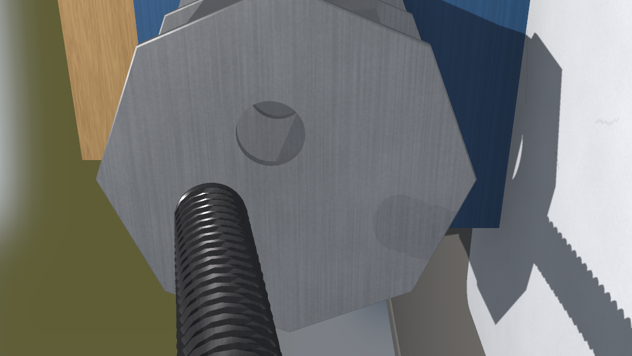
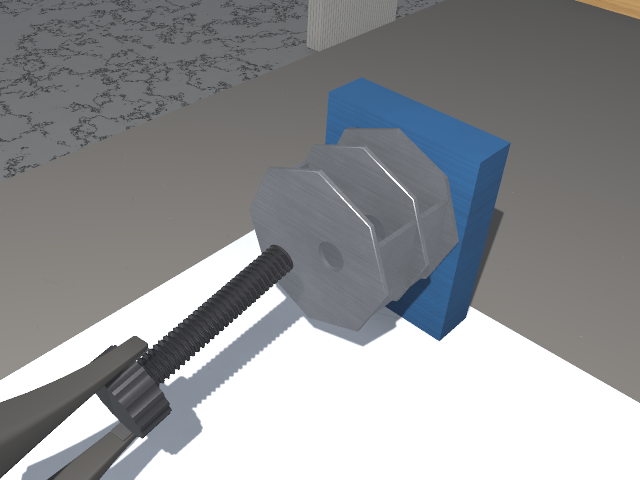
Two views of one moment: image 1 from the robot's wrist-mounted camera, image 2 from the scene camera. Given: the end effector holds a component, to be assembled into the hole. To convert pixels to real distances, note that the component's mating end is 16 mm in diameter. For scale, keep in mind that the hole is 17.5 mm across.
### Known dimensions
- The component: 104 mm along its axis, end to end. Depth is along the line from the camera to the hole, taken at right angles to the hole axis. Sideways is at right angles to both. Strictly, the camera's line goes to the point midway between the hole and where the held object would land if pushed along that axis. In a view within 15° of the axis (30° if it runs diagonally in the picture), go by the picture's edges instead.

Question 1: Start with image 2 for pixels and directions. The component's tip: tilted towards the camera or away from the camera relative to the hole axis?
towards
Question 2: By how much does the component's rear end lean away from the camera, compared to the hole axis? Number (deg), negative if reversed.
8
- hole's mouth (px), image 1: (270, 134)
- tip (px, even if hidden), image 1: (210, 213)
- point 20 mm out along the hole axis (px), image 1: (265, 167)
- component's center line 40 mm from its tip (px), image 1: (224, 322)
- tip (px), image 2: (282, 256)
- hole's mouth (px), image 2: (330, 256)
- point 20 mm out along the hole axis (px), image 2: (303, 274)
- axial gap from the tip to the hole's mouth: 2.8 cm
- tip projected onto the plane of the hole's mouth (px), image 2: (321, 232)
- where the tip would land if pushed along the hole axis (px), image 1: (225, 160)
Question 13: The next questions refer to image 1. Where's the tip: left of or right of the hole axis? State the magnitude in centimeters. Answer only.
left, 0.9 cm
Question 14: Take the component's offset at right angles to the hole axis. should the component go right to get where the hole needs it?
yes
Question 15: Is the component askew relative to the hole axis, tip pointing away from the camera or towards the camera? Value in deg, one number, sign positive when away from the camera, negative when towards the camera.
4
